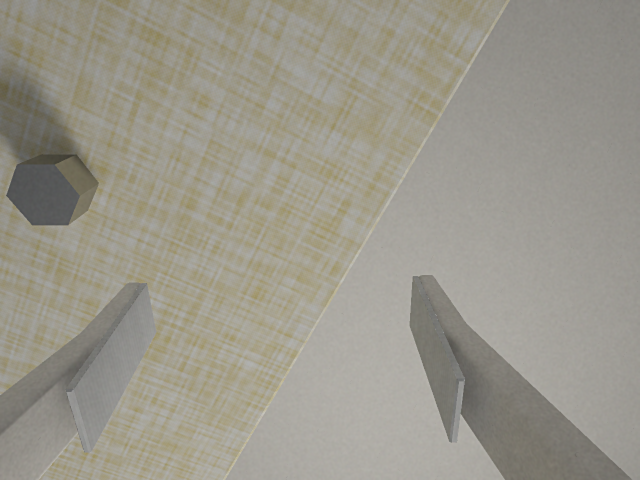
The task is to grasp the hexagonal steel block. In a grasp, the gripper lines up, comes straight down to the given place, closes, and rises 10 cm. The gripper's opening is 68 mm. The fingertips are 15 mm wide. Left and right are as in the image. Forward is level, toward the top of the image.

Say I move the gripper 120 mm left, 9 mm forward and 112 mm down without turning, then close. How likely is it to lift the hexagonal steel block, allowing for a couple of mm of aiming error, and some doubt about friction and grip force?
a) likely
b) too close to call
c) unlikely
b

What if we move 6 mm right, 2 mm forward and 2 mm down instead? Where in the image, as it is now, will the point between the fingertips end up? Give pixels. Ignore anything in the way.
[303, 291]

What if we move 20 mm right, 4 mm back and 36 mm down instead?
[347, 257]

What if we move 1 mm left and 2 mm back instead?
[279, 311]

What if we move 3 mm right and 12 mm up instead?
[291, 329]
